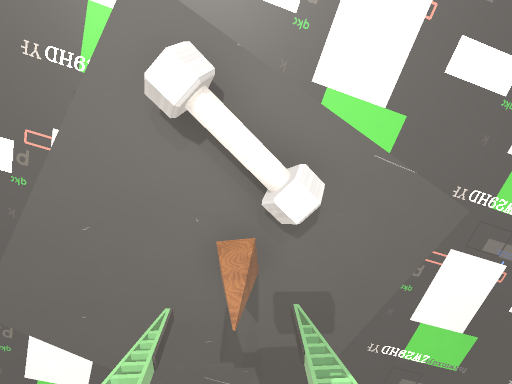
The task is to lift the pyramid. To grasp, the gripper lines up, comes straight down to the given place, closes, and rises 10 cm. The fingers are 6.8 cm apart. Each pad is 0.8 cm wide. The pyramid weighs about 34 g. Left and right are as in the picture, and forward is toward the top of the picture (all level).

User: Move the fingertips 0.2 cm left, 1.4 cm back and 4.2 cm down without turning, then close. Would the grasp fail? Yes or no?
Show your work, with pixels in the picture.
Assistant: Open fingertips: [186, 289] and [277, 286]
Their height above the table: 7.9 cm
Way in: clear.
Between the pads: nothing. They close 1.1 cm to the side of it.
Answer: Yes
